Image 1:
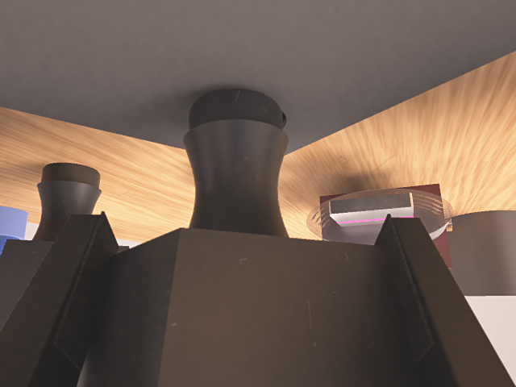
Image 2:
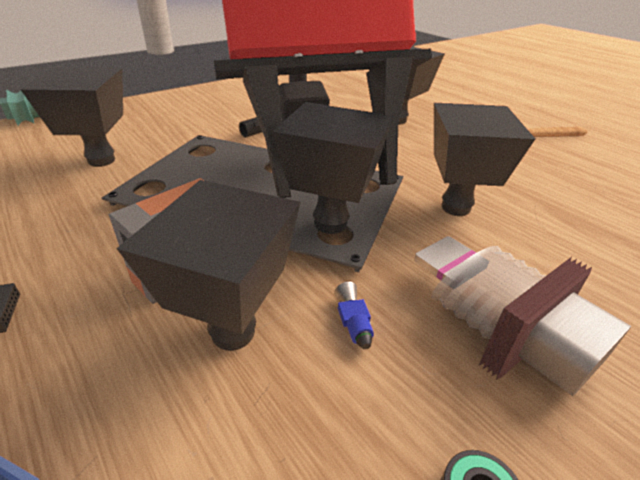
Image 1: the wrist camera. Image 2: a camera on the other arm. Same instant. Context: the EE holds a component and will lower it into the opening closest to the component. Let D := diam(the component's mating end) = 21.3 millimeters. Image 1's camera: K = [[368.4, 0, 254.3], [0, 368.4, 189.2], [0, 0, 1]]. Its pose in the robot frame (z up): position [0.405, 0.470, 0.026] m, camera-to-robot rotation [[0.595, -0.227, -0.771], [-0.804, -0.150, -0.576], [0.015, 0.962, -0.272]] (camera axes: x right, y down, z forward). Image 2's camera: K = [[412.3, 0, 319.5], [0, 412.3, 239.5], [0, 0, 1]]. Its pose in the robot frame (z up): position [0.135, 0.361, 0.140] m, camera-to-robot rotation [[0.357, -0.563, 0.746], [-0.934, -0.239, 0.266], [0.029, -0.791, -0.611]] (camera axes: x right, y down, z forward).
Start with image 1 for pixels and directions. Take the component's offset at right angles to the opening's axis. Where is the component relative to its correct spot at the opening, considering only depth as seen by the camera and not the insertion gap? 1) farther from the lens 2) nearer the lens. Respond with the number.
2

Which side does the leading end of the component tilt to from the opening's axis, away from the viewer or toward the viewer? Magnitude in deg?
Away, 1 degree
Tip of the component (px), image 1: (235, 112)
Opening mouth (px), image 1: (240, 122)
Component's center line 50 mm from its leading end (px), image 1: (238, 346)
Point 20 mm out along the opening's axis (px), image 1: (240, 199)
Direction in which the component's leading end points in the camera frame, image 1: [-0.02, -0.96, 0.29]
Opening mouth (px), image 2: (335, 233)
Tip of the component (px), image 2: (330, 224)
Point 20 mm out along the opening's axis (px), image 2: (337, 207)
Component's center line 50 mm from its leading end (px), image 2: (334, 153)
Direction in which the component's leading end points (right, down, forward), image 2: [-0.03, 0.80, 0.60]
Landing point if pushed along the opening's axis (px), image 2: (330, 226)
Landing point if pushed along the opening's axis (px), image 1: (235, 107)
